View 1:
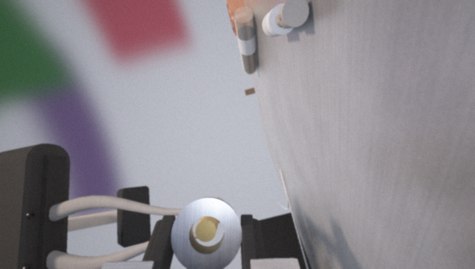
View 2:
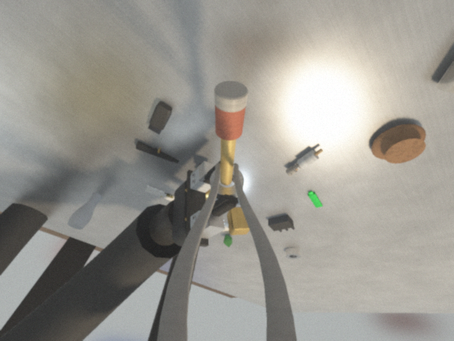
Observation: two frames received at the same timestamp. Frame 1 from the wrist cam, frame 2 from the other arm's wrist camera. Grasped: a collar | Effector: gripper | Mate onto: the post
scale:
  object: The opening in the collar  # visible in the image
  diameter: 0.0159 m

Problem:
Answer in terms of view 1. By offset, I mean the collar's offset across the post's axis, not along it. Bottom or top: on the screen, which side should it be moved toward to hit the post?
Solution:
bottom
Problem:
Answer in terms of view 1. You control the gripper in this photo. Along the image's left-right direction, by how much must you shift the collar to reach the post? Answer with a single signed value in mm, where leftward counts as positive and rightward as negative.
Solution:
+1.6 mm
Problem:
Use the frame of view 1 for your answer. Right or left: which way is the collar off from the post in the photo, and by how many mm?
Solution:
Right, 1.6 mm
